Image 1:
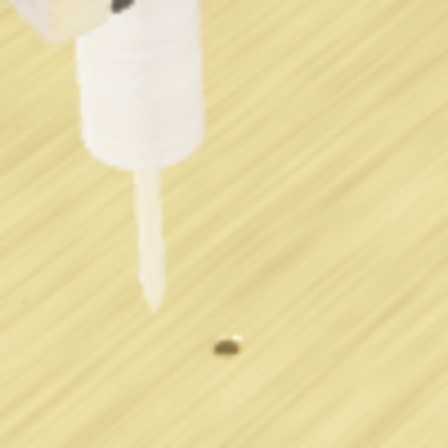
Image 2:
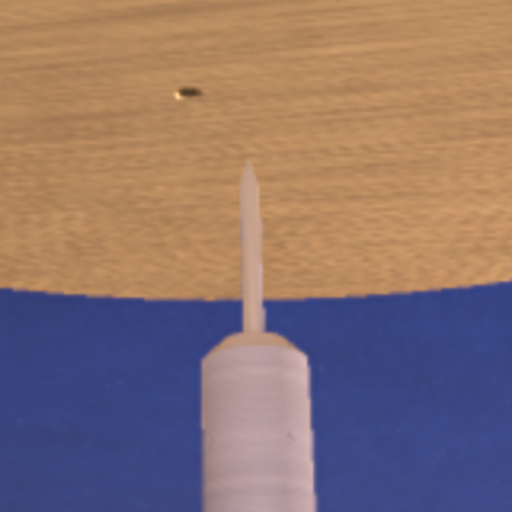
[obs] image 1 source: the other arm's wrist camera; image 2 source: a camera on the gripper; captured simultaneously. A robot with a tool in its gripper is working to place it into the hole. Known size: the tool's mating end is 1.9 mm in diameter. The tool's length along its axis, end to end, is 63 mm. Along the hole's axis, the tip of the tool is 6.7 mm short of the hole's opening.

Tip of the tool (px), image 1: (155, 310)
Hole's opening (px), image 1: (227, 346)
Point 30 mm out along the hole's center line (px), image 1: (193, 70)
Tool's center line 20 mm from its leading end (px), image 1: (144, 139)
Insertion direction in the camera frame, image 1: [0.06, 0.79, 0.61]
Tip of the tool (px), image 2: (248, 161)
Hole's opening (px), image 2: (188, 93)
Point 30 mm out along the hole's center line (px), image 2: (189, 390)
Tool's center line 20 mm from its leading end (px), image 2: (254, 351)
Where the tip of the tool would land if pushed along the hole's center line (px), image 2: (247, 99)
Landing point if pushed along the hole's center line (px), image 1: (163, 369)
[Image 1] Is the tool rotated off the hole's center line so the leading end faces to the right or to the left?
Left
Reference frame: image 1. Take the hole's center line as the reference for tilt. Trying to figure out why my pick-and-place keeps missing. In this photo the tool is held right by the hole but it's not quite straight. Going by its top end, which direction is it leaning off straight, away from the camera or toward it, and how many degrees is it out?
Toward the camera, 6°
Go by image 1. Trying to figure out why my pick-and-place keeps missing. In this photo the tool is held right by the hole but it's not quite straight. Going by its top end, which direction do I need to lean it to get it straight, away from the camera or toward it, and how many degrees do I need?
Away from the camera, 6°
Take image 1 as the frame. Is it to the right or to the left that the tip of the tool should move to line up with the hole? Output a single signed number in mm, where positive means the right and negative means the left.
5.8
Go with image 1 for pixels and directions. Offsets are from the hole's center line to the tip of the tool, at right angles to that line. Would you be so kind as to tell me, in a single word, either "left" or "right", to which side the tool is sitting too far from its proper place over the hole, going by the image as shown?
left
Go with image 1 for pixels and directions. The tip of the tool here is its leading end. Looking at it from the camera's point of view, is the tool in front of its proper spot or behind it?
front
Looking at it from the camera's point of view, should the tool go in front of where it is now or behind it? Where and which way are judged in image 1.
behind
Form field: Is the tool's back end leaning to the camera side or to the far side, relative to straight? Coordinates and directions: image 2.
The back end leans 7° to the camera side.
